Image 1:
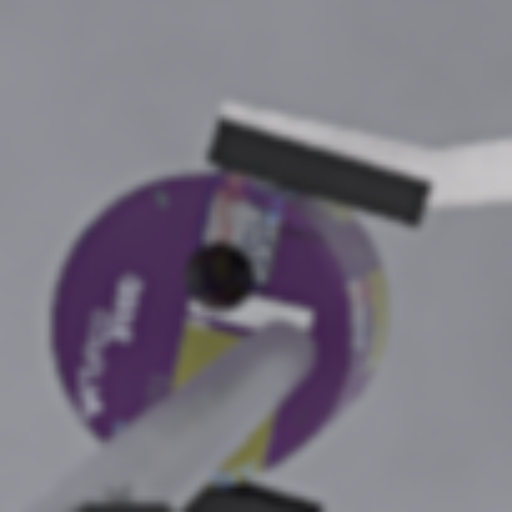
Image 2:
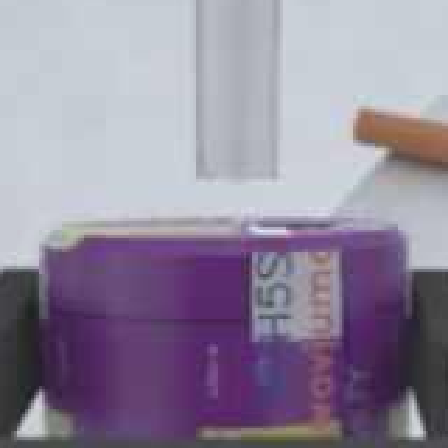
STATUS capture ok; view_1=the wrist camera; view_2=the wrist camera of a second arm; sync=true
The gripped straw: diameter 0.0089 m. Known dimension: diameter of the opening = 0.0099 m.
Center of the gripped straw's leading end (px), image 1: (280, 352)
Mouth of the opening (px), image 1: (220, 277)
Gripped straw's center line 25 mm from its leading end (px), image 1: (255, 375)
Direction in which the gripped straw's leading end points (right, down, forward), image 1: [0.20, -0.17, 0.97]
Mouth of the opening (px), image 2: (295, 225)
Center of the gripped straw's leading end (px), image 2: (237, 176)
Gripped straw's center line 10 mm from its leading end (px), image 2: (237, 81)
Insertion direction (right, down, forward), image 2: [0.01, 1.00, 0.08]
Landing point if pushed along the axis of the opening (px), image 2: (238, 233)
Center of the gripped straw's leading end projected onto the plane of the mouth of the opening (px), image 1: (288, 348)

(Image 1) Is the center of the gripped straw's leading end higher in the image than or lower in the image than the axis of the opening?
Lower

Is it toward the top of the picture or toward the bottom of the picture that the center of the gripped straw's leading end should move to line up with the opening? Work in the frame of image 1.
Up

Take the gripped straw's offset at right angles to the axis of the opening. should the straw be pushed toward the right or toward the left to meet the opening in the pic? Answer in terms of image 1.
toward the left

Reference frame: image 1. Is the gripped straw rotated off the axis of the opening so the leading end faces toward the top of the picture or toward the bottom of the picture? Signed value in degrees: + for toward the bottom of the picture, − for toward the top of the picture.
0

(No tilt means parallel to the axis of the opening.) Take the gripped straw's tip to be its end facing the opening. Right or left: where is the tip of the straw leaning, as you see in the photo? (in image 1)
left

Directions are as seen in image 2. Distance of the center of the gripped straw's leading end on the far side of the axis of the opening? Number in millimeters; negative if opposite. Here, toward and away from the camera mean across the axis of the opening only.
-12

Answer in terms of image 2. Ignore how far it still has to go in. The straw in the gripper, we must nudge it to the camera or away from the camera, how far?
Away from the camera, 12 mm.

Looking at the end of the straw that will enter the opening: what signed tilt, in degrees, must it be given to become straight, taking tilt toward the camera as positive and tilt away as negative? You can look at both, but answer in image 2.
3°
